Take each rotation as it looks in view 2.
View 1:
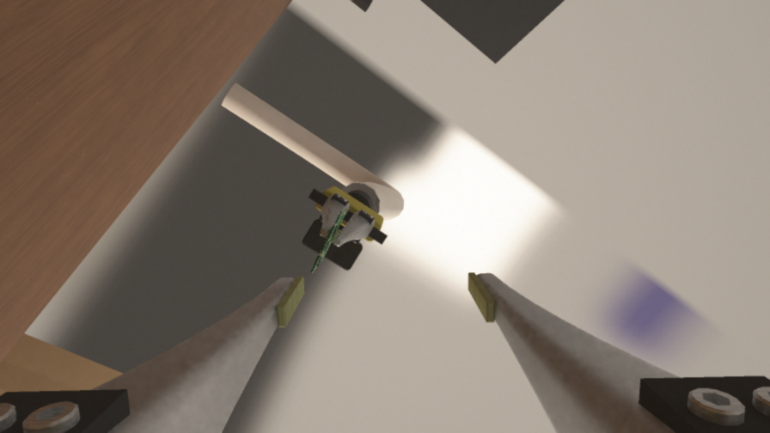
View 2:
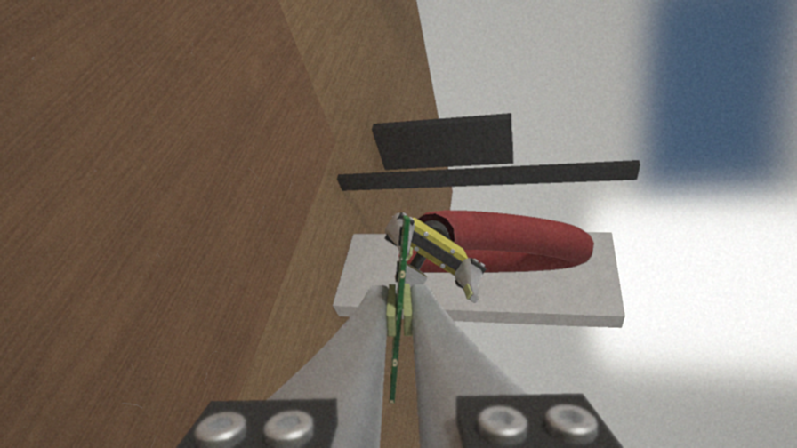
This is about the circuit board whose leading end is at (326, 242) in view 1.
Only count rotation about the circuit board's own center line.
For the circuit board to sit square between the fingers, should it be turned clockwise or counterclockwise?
counterclockwise

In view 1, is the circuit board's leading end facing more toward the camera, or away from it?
toward
